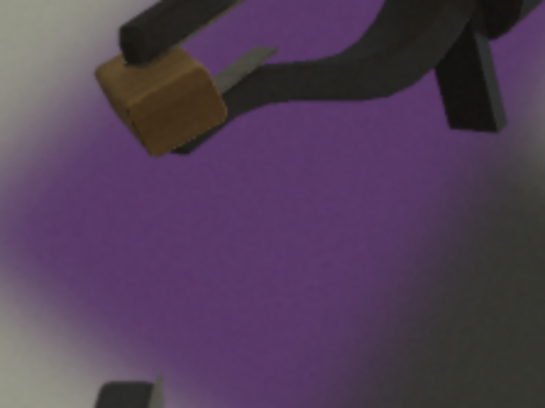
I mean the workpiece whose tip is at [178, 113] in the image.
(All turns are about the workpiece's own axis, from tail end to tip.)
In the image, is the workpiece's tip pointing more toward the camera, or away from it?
Toward

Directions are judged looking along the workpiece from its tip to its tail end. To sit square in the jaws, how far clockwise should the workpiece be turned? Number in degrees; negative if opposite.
5.0

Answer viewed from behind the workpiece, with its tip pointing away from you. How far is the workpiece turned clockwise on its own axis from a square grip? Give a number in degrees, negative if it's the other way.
5.0
